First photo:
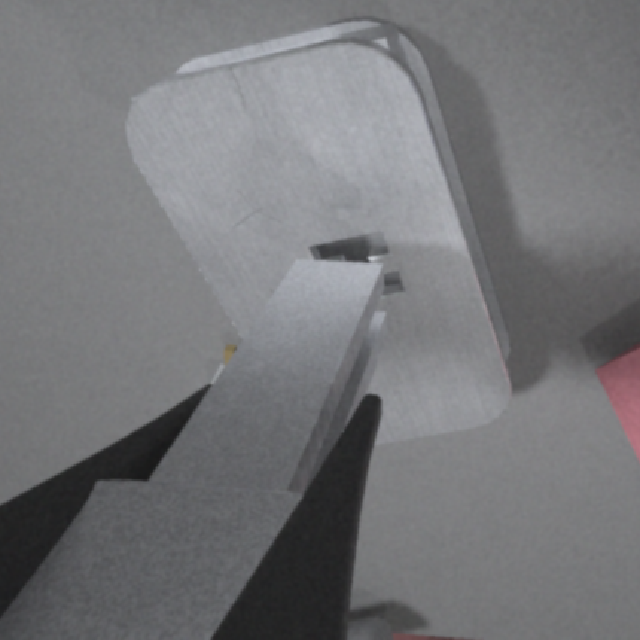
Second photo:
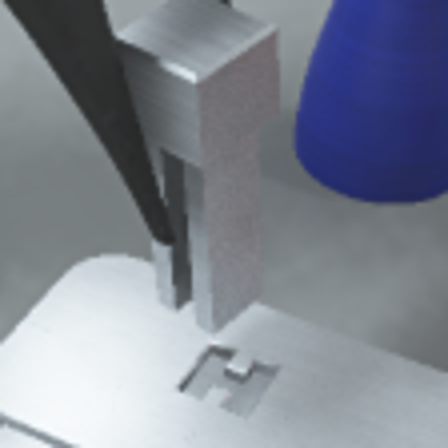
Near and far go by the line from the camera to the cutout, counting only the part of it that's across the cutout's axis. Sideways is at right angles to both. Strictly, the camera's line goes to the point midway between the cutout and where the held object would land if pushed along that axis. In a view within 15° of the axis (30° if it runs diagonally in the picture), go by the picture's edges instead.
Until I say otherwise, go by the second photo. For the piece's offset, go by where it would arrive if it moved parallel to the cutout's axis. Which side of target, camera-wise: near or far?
Far.

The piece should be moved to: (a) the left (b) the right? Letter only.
b

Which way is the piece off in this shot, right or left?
It's off to the left.

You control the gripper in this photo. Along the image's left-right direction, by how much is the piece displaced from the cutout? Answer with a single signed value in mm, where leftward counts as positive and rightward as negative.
+4.9 mm

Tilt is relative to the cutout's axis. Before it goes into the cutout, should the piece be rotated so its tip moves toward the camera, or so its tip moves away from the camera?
It should be rotated so its tip moves toward the camera.

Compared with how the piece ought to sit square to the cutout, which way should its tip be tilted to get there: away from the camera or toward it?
Toward it

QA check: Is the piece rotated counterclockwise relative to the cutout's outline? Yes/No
No

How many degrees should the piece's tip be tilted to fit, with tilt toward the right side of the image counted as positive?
-5°
